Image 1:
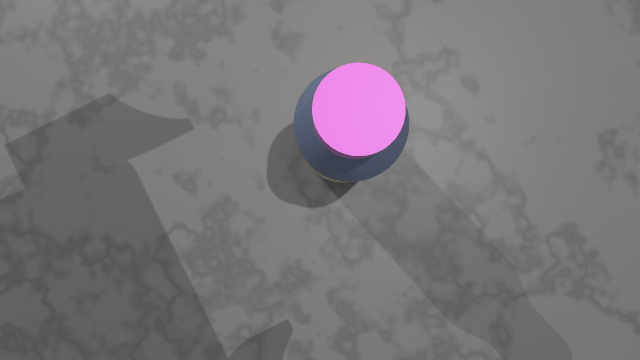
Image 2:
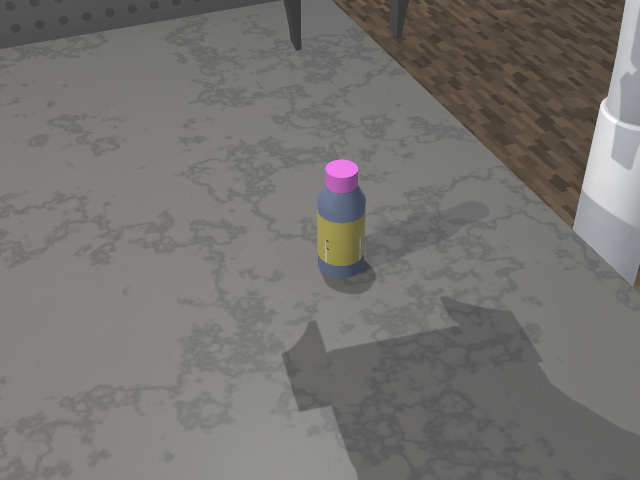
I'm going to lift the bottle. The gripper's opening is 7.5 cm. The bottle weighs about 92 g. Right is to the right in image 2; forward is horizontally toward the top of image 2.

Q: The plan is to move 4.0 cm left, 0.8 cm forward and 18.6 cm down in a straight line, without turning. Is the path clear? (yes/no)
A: no
